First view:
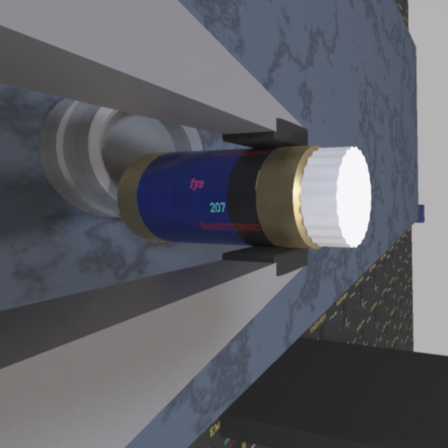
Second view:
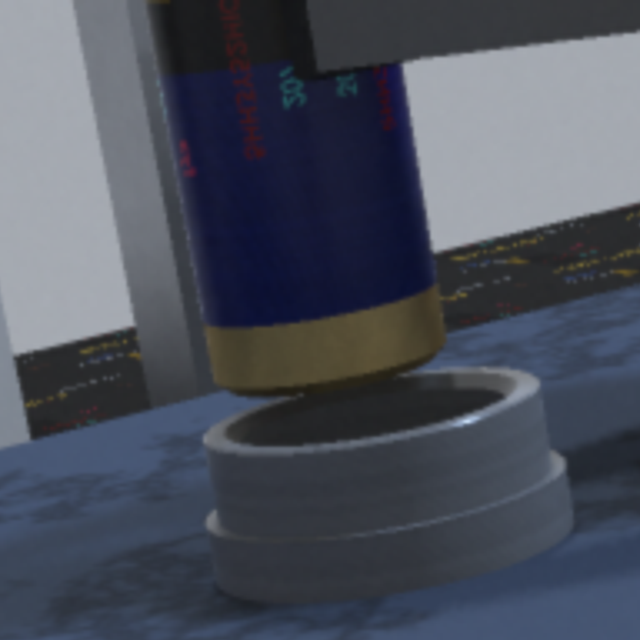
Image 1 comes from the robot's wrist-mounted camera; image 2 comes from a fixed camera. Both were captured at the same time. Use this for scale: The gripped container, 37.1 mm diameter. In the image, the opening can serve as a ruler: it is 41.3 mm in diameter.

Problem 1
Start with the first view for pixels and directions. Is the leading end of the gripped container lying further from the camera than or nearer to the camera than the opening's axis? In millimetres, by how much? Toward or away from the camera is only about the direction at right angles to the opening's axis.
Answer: 3.2 mm nearer

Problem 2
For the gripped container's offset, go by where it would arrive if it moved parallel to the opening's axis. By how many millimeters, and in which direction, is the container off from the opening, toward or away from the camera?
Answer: 3.2 mm toward the camera

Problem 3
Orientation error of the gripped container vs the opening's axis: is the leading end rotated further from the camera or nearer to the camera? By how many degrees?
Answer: 0°
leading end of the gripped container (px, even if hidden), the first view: [159, 197]
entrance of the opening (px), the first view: [156, 153]
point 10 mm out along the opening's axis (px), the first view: [175, 152]
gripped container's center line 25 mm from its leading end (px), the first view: [208, 197]
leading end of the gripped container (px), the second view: [332, 371]
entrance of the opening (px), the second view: [370, 408]
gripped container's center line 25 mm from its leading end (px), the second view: [304, 213]
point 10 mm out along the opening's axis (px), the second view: [359, 343]
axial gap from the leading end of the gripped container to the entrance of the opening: 3.3 mm
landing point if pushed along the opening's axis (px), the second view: [336, 392]
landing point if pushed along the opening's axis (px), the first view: [153, 197]
